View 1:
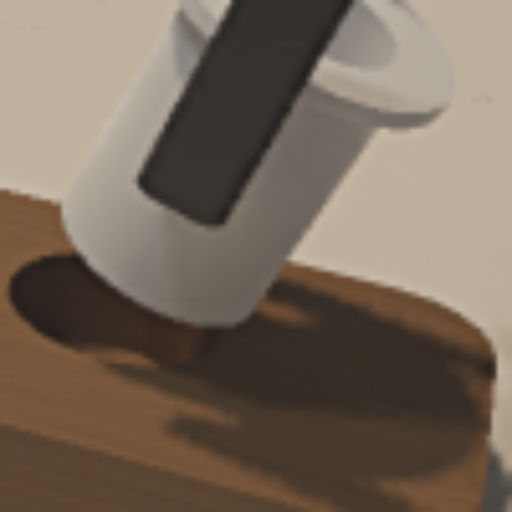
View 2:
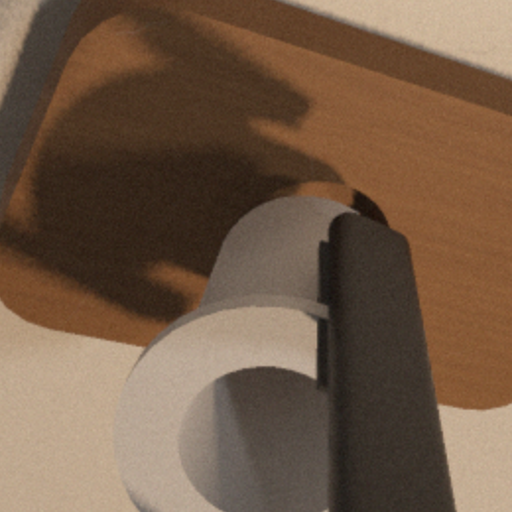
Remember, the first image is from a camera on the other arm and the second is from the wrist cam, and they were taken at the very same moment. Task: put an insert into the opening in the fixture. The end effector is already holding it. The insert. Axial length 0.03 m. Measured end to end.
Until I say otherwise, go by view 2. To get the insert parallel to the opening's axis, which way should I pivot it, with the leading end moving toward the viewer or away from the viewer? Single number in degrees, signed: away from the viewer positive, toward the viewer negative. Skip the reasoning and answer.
-13
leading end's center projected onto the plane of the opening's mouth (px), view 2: (294, 231)

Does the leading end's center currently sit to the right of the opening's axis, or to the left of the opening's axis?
left
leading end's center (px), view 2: (305, 277)
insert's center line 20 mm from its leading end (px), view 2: (283, 378)
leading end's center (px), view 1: (159, 249)

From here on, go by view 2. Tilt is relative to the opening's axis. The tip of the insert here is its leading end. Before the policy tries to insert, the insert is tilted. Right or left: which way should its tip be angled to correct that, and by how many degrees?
Left, 13 degrees

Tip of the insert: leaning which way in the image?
Right
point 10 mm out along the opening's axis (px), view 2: (321, 305)
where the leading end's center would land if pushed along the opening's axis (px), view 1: (142, 326)

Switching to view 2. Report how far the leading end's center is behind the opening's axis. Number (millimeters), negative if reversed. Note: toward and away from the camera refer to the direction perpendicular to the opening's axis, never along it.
-4
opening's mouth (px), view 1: (116, 306)
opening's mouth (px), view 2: (308, 254)

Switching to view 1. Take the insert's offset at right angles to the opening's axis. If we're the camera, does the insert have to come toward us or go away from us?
away from us
